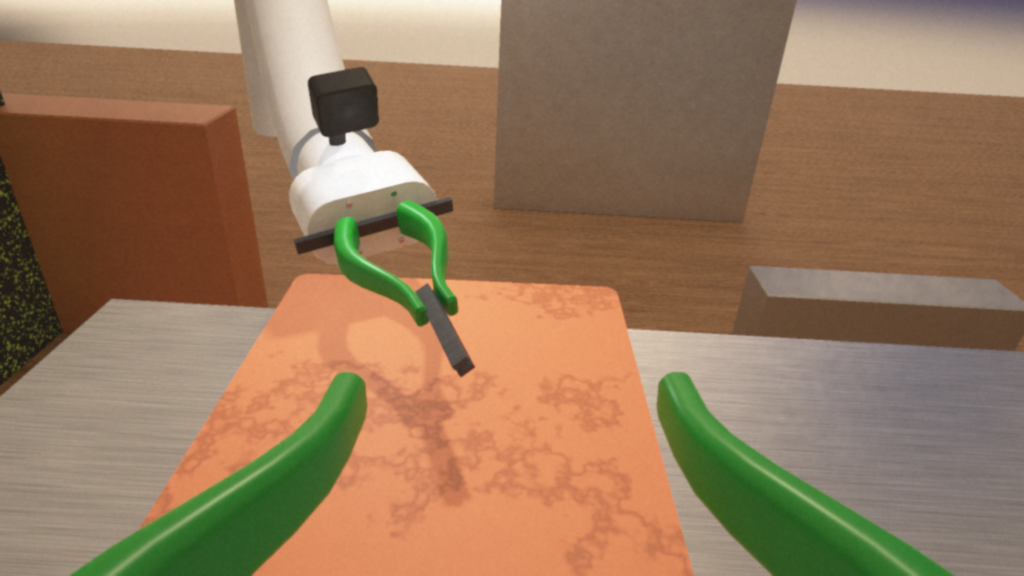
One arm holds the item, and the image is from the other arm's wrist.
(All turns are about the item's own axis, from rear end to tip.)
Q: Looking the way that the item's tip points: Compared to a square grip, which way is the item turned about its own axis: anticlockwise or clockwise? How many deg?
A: clockwise, 25 degrees

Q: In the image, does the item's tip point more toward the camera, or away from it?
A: toward
